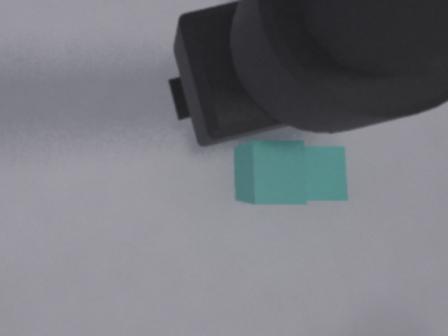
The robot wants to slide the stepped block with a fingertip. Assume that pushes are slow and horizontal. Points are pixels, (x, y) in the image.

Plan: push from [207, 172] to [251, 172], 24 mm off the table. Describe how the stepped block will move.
It slides along with almost no turn.
